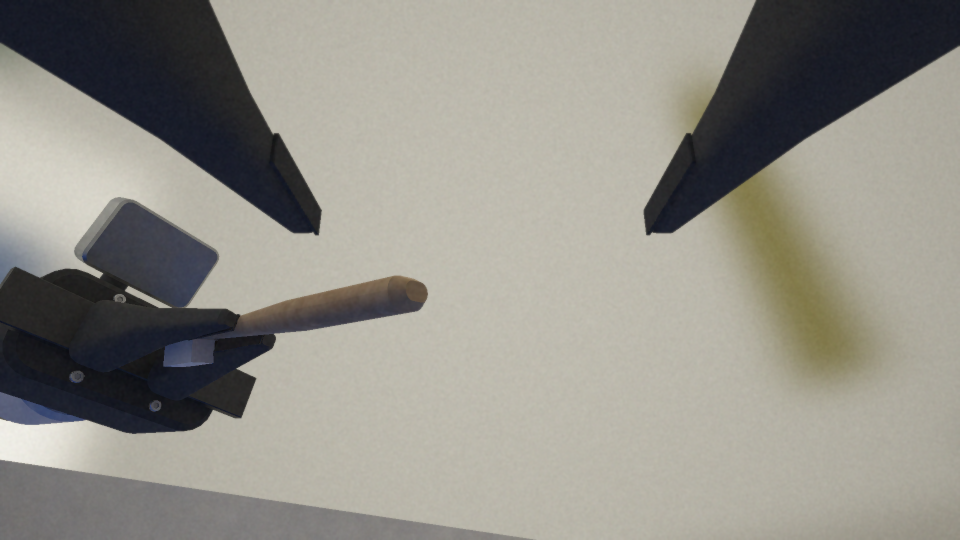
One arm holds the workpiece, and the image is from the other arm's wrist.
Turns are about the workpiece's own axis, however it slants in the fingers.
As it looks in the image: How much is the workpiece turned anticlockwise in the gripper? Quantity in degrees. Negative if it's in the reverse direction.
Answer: 21

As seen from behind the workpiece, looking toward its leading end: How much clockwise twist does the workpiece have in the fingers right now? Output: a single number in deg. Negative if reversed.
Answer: 21
